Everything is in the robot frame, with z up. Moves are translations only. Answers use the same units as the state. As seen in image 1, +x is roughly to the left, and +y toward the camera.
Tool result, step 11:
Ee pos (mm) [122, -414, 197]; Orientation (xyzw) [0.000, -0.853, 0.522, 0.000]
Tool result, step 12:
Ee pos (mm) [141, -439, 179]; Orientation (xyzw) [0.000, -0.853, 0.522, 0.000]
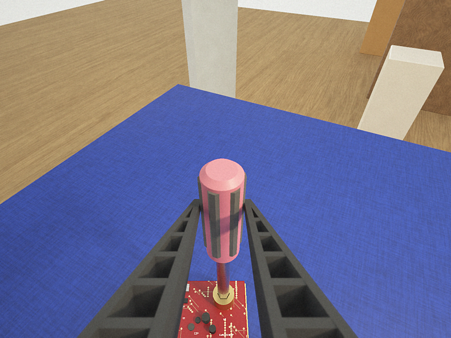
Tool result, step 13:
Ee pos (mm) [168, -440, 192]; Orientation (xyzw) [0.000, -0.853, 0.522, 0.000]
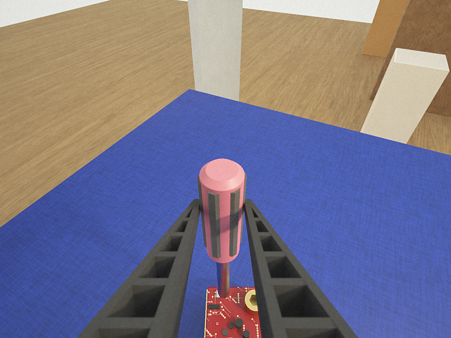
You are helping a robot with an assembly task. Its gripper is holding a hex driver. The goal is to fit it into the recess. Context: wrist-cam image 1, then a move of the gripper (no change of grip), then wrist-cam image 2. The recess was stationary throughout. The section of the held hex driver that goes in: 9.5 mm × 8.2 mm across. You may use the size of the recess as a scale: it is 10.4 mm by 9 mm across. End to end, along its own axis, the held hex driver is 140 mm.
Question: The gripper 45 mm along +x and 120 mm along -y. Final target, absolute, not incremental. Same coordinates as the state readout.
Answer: [213, -560, 192]

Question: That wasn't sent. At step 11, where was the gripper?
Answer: [122, -414, 197]
